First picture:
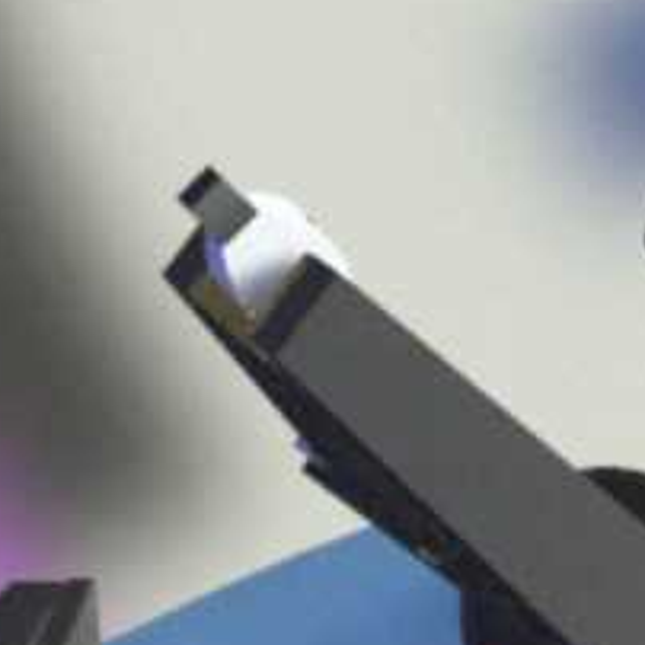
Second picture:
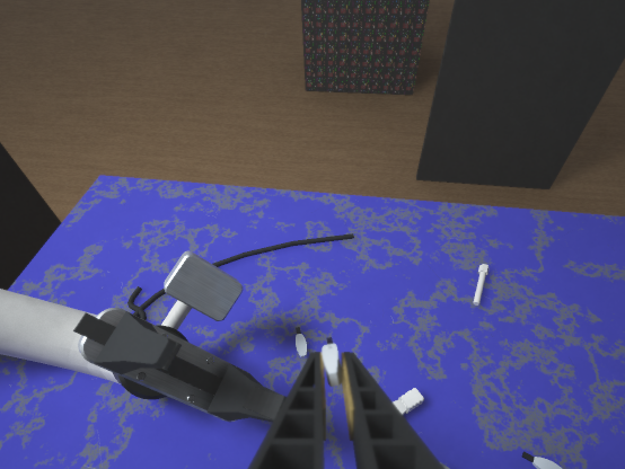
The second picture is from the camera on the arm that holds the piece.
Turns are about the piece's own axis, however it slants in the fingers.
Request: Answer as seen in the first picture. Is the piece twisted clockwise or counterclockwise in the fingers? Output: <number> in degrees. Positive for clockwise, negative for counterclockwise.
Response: +10
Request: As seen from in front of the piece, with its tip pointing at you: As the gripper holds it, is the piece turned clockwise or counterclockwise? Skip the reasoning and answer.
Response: clockwise
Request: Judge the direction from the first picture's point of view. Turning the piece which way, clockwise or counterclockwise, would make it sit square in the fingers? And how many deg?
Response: 10 deg counterclockwise
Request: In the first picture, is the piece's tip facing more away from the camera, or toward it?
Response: toward
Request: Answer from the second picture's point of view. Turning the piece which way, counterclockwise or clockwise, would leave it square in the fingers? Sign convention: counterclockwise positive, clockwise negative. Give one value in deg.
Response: -10
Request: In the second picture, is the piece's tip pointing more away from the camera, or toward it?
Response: away
